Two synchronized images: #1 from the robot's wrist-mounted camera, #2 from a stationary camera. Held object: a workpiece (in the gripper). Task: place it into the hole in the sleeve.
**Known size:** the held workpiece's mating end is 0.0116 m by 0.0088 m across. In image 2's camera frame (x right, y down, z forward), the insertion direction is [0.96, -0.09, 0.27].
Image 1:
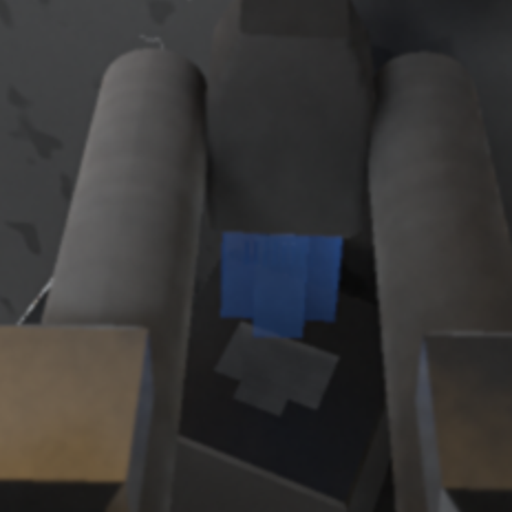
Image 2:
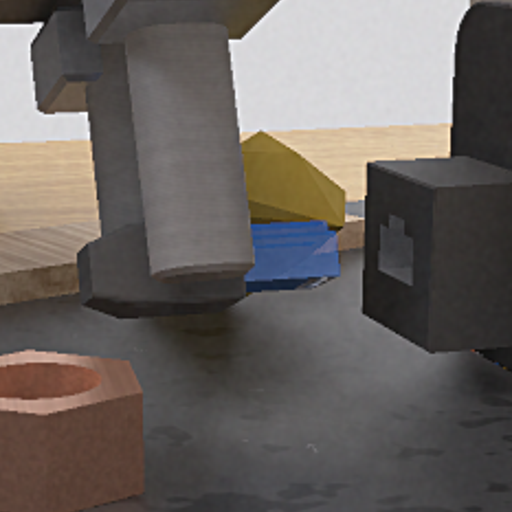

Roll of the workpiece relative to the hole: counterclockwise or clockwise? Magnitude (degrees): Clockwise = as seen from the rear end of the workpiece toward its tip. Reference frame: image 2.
counterclockwise, 21.9 degrees
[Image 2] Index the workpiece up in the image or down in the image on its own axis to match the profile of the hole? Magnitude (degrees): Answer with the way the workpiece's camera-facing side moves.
down, 21.9 degrees
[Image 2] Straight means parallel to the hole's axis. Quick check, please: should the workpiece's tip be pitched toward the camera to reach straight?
No
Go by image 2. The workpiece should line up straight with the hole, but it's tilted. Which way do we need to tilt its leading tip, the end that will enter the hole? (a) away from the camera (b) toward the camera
a
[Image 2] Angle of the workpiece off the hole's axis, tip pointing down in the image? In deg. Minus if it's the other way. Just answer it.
+0.5
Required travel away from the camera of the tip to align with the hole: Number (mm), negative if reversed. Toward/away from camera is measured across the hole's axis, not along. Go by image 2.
0
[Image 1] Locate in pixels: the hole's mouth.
(277, 363)
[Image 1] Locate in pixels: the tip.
(277, 293)
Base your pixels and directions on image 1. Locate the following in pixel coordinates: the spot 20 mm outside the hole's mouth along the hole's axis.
(278, 234)
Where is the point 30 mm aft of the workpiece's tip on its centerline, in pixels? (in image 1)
(290, 71)
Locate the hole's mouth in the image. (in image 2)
(395, 254)
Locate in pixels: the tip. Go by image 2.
(326, 259)
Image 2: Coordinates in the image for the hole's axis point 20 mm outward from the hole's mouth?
(271, 263)
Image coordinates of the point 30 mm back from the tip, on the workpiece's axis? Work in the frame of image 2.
(131, 271)
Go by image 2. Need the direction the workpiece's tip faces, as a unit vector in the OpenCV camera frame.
[0.97, -0.08, 0.24]
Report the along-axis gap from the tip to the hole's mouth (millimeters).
11 mm
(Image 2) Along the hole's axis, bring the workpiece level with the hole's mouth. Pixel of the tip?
(395, 255)
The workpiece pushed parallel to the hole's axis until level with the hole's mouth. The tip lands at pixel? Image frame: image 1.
(277, 363)
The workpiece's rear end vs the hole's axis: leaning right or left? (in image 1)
right
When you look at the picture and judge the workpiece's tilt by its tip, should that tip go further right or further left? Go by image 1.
The tip should go further right.
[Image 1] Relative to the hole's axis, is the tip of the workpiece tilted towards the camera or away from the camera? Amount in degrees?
away, 0.9 degrees
